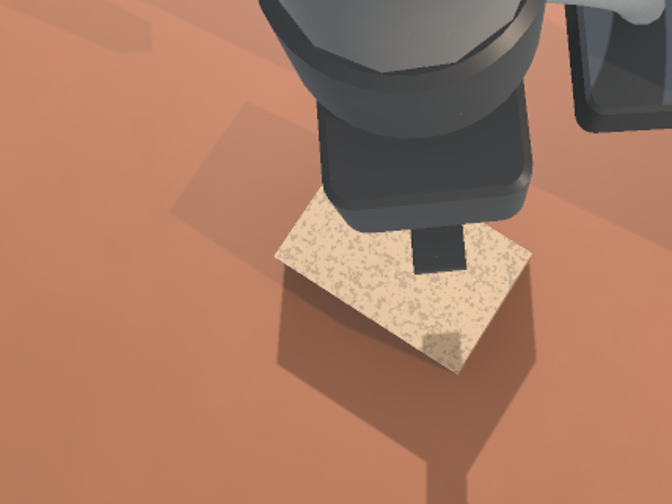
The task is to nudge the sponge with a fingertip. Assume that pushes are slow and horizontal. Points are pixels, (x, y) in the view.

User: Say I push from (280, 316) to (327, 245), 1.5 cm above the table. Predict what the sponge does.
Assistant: It slides, and turns clockwise by about 20° (seen from above).
